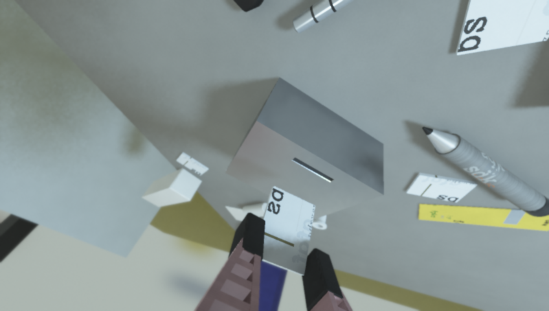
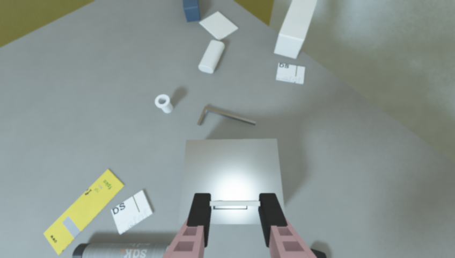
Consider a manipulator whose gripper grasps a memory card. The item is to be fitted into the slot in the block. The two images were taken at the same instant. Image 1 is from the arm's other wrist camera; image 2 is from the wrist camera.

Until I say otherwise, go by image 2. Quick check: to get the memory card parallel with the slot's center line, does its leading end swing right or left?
left

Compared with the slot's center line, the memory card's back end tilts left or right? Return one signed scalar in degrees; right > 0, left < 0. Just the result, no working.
-3

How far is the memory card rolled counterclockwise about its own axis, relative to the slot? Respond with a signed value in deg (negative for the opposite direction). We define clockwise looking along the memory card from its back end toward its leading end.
0

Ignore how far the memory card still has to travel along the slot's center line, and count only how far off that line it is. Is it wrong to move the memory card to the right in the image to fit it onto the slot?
Yes

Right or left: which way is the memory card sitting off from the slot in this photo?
right

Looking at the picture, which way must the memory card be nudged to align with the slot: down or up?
Down

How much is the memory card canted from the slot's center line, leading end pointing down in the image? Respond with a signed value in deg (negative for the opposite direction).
0
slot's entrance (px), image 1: (313, 170)
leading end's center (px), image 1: (294, 196)
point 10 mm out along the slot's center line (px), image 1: (309, 185)
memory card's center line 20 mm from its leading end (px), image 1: (284, 236)
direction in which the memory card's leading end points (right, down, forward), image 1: [0.26, -0.78, 0.57]
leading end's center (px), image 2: (237, 201)
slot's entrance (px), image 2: (230, 207)
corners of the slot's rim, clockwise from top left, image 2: (213, 204), (247, 204), (247, 209), (213, 209)
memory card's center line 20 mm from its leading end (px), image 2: (235, 202)
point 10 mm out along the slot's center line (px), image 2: (229, 207)
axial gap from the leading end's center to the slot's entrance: 17.2 mm
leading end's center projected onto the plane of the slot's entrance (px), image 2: (236, 201)
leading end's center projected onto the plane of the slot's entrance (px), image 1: (301, 168)

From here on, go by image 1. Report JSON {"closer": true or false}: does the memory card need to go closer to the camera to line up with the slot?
{"closer": true}
